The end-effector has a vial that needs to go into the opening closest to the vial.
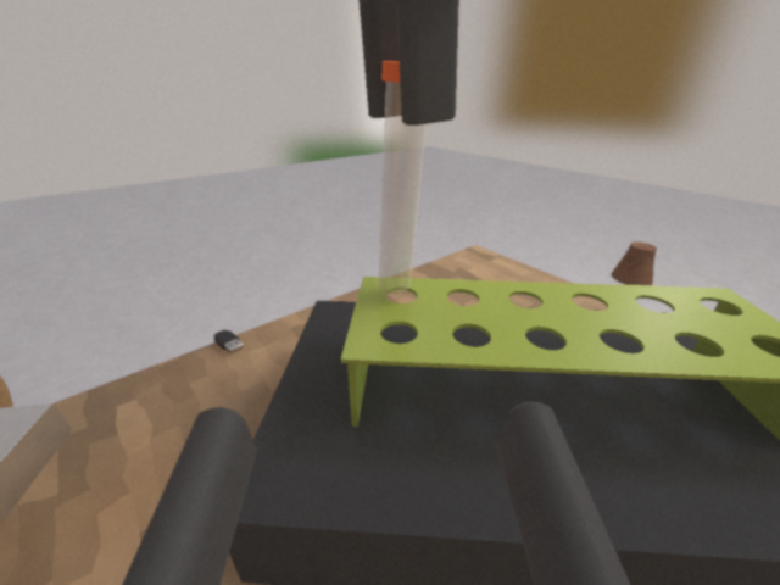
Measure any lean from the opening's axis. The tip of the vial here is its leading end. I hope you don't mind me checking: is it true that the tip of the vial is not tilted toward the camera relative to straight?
Yes

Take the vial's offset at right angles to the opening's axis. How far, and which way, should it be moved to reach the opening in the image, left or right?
4.3 mm right

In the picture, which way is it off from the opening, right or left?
left

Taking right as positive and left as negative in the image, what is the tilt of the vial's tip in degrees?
-3°

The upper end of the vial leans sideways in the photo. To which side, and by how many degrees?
Right, 3°

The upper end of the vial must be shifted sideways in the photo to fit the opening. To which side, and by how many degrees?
Left, 3°
